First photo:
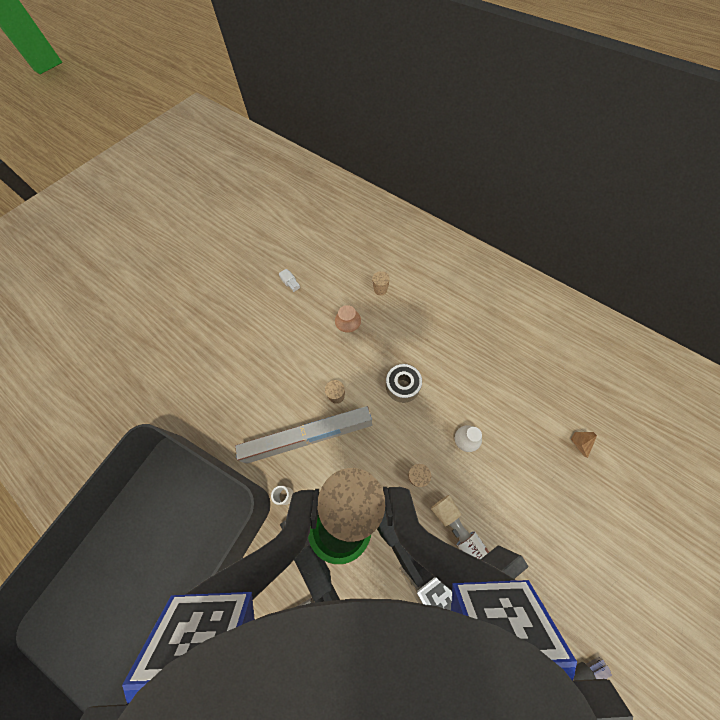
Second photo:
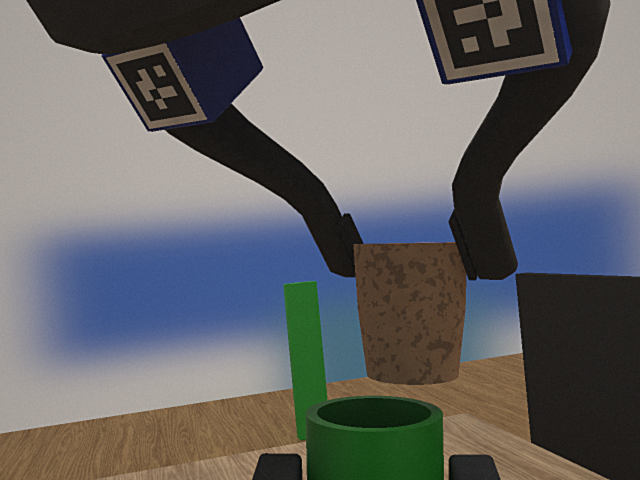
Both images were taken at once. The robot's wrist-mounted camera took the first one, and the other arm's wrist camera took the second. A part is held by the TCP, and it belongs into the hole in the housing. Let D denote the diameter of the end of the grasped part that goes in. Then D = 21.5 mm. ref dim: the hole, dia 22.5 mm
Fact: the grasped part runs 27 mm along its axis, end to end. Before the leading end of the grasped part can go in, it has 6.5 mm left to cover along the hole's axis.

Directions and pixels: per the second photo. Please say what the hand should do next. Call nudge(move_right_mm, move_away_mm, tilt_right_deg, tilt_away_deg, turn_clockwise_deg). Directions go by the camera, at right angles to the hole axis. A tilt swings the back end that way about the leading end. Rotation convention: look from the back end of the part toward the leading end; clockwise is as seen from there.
nudge(-7.8, -4.0, 0, 0, 0)
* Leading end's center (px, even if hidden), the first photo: [351, 506]
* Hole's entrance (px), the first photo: [339, 526]
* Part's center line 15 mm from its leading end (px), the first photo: [351, 504]
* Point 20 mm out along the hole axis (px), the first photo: [337, 527]
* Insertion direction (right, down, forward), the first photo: [-0.02, 0.44, 0.90]
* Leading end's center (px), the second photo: [412, 374]
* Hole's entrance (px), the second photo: [373, 411]
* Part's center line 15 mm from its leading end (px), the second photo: [410, 300]
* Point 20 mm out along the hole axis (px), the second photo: [371, 310]
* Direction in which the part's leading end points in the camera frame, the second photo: [0.02, 1.00, 0.00]
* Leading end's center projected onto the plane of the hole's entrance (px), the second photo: [412, 406]
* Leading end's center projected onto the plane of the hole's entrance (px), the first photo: [351, 507]
